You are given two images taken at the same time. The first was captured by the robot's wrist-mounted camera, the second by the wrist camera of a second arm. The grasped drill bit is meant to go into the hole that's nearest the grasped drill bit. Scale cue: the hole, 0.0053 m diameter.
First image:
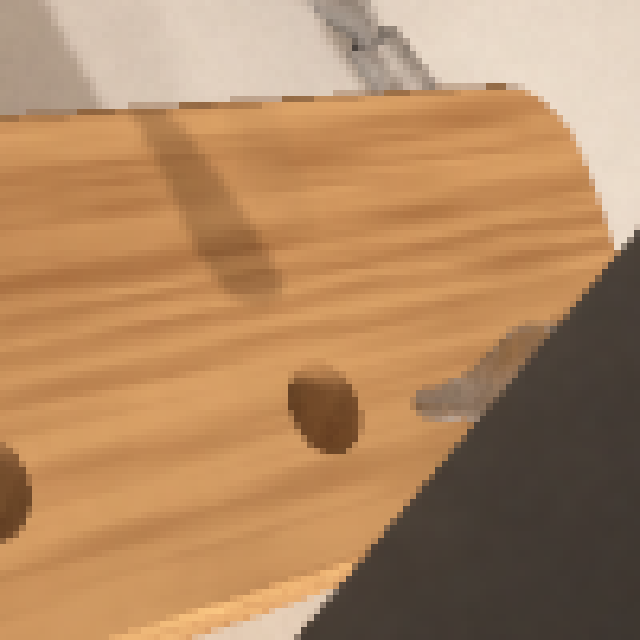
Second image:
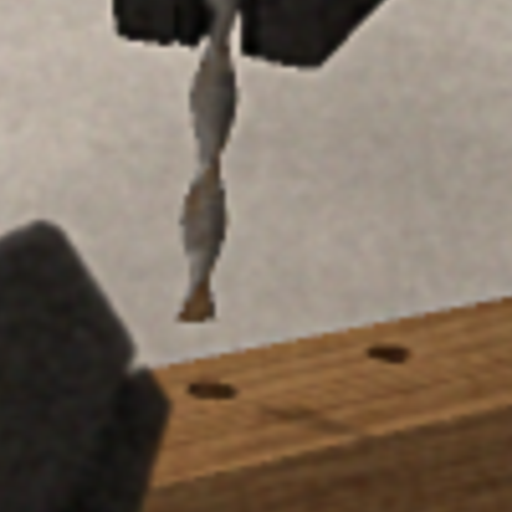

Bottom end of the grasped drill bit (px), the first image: (442, 404)
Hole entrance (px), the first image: (325, 408)
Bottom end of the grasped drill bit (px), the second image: (195, 318)
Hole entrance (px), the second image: (212, 391)
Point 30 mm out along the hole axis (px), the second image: (224, 79)
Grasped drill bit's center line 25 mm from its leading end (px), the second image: (217, 54)
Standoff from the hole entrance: 6.8 mm
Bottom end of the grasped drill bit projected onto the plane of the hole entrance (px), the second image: (193, 385)
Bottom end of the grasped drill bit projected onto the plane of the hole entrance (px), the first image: (347, 442)
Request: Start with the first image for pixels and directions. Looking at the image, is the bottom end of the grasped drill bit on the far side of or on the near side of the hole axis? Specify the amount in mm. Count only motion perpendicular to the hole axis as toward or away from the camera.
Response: Far side, 0.6 mm
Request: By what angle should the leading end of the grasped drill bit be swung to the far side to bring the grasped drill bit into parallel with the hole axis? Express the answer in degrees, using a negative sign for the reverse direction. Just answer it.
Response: -3
